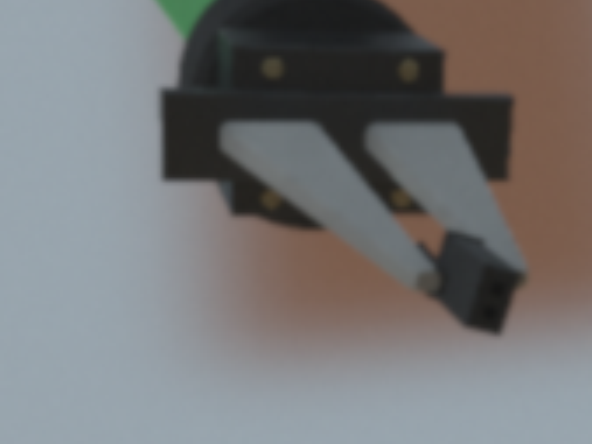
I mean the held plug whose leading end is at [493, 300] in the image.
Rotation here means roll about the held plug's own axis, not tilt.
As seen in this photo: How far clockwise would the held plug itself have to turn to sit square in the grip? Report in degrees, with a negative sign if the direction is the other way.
-16
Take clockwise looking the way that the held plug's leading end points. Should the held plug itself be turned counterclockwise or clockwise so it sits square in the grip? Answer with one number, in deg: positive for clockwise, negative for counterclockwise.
16
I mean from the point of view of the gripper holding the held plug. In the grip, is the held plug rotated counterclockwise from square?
Yes
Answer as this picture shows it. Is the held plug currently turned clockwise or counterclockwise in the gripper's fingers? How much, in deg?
16° clockwise
